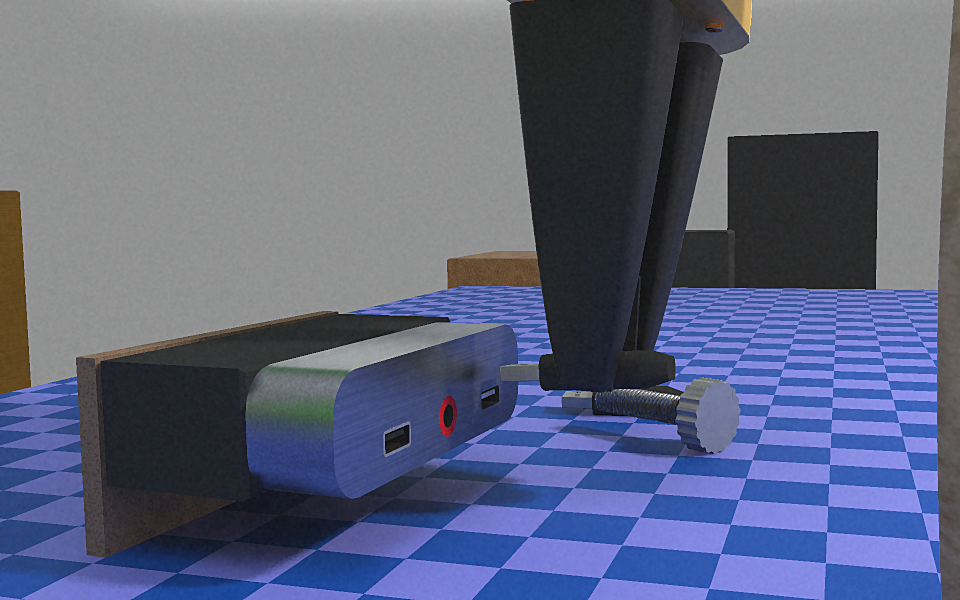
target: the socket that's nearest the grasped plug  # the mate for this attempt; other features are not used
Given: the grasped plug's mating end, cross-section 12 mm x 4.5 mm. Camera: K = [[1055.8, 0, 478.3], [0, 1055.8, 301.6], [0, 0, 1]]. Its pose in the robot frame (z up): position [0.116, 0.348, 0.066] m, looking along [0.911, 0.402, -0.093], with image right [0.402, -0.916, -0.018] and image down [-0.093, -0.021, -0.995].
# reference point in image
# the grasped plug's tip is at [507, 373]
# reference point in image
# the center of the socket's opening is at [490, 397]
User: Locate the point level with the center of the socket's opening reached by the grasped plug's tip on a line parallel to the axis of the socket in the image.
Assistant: [489, 372]
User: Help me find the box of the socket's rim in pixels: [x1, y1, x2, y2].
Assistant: [481, 384, 499, 410]
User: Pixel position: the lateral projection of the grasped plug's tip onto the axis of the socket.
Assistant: [508, 398]
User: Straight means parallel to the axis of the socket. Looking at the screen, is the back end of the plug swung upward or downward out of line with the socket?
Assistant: upward
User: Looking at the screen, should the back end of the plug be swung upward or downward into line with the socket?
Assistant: downward
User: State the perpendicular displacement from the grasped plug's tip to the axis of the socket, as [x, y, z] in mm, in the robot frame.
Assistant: [0.4, 0.0, -7.3]
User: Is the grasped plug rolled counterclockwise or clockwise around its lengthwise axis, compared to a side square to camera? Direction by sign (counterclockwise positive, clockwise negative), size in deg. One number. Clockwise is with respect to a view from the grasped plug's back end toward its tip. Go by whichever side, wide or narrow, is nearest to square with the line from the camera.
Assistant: +2
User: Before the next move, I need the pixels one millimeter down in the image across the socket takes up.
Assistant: 3.5
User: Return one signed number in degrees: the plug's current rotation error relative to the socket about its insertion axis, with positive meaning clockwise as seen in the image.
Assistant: 6
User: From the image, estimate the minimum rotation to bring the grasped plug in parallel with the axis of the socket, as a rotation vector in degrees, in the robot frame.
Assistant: [4, 0, -3]
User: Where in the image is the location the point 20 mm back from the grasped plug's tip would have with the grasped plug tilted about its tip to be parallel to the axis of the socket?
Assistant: [574, 376]
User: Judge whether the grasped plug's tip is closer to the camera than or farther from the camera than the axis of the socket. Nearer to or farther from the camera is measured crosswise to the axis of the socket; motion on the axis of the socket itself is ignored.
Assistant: closer
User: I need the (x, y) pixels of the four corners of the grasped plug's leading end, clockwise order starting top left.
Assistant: [499, 365], [514, 364], [514, 380], [500, 382]
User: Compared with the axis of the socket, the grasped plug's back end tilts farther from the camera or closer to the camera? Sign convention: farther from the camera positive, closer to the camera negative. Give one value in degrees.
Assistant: +2
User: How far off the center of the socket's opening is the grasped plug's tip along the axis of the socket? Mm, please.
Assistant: 5.5 mm
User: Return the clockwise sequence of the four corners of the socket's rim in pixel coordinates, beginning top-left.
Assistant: [481, 392], [498, 384], [499, 402], [481, 410]
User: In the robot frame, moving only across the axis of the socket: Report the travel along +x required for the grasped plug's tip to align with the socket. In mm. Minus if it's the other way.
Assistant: +0.4
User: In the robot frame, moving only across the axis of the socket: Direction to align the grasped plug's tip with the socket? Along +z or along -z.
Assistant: -z
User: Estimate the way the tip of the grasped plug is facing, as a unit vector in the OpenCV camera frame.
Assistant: [-0.93, 0.05, 0.36]
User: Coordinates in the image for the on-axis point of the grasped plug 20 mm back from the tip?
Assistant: [575, 371]
